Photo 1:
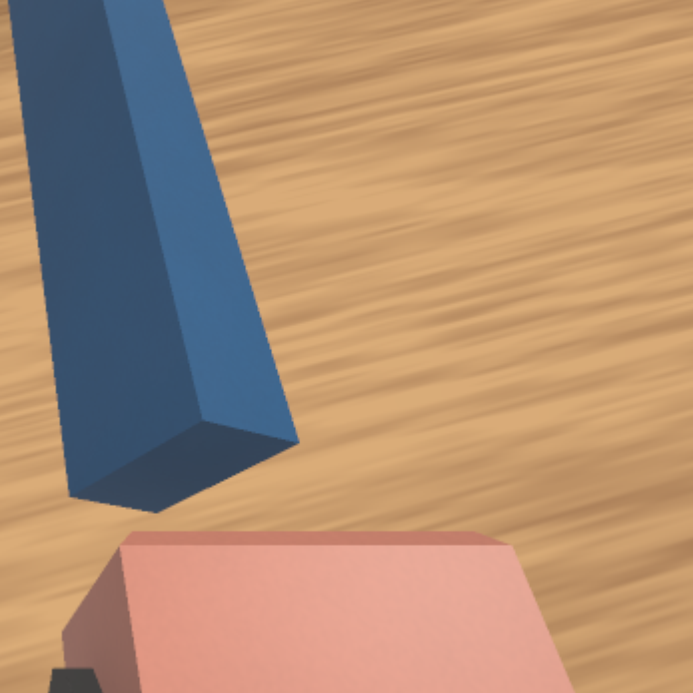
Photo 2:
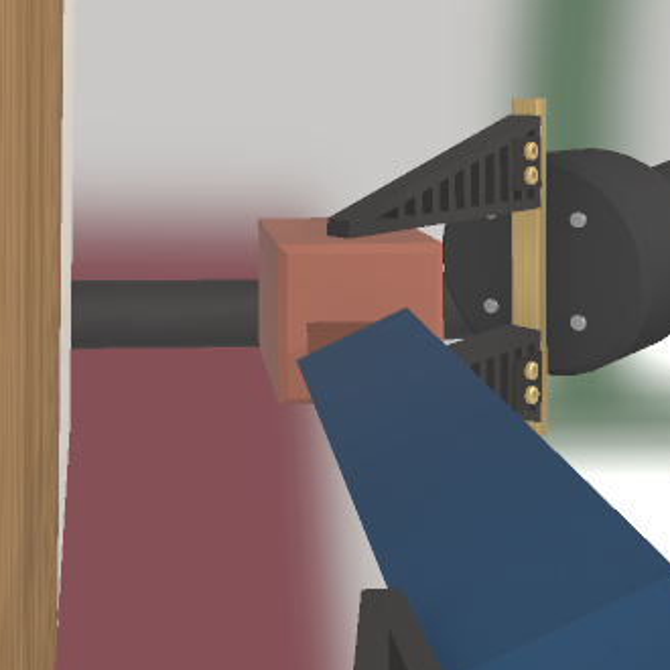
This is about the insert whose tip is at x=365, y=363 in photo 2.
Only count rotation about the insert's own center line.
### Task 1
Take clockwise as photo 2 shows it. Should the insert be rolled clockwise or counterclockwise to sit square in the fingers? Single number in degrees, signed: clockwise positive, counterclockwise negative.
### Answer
26
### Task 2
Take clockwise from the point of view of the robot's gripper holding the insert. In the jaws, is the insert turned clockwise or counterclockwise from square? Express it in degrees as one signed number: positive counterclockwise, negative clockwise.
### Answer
26
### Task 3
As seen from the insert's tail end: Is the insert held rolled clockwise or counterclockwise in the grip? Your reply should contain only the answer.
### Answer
Counterclockwise
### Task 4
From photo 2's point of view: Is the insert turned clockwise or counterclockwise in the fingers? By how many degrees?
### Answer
26 degrees counterclockwise
